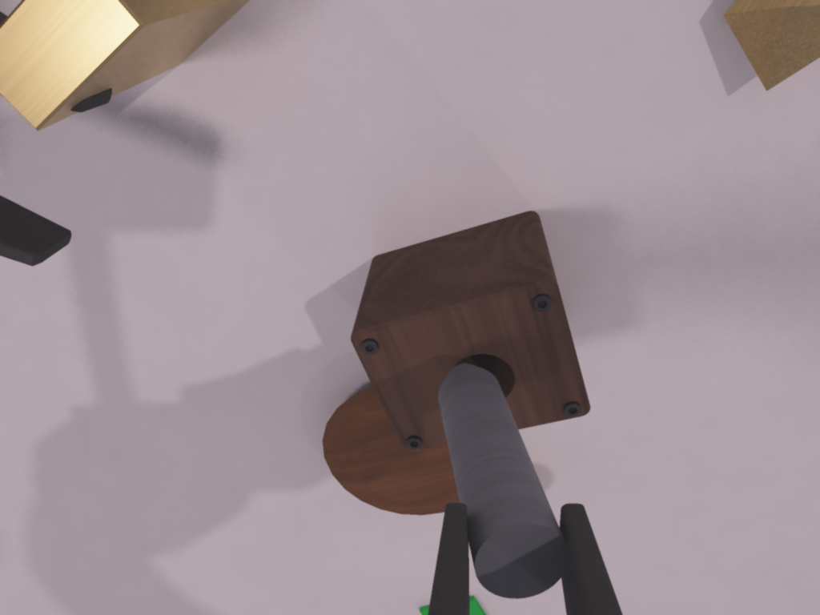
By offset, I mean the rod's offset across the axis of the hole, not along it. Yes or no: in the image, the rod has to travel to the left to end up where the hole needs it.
No

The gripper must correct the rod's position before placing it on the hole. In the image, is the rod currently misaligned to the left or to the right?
To the left

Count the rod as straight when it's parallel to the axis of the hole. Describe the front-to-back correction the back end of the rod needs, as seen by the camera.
Leaning away from the camera

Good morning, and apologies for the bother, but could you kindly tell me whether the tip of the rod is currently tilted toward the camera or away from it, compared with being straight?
Away

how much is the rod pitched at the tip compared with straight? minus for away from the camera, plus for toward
-10°

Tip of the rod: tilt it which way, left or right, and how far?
9° to the right

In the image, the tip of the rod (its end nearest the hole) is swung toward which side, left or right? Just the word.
left

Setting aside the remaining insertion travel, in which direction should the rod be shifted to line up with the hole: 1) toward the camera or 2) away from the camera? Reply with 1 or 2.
2

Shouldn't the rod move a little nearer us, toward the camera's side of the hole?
No

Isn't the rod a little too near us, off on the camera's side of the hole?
Yes
